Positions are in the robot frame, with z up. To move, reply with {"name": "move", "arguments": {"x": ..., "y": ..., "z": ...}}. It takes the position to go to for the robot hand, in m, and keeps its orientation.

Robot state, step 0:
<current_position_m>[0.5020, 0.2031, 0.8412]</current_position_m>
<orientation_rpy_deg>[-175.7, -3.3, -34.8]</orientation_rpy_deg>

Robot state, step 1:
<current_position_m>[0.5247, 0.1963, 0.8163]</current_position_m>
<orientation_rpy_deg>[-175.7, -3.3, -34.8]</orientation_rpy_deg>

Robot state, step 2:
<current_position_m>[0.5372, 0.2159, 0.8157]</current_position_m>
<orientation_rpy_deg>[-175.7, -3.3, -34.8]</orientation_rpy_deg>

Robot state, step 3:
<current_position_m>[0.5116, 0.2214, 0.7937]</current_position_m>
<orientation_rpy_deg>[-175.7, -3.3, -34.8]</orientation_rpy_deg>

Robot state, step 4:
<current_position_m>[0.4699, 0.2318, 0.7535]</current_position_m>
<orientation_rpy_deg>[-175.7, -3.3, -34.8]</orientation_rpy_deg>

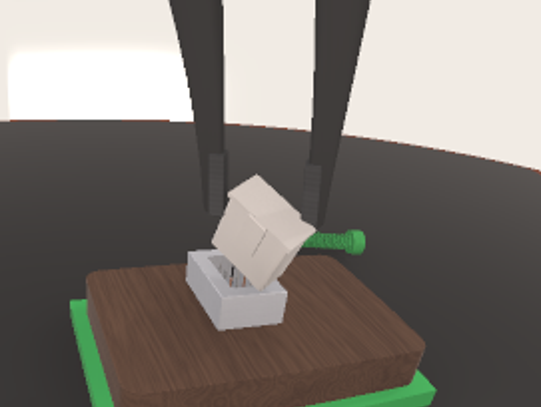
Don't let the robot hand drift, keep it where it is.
{"name": "move", "arguments": {"x": 0.4699, "y": 0.2318, "z": 0.7535}}
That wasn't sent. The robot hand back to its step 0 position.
{"name": "move", "arguments": {"x": 0.5020, "y": 0.2031, "z": 0.8412}}
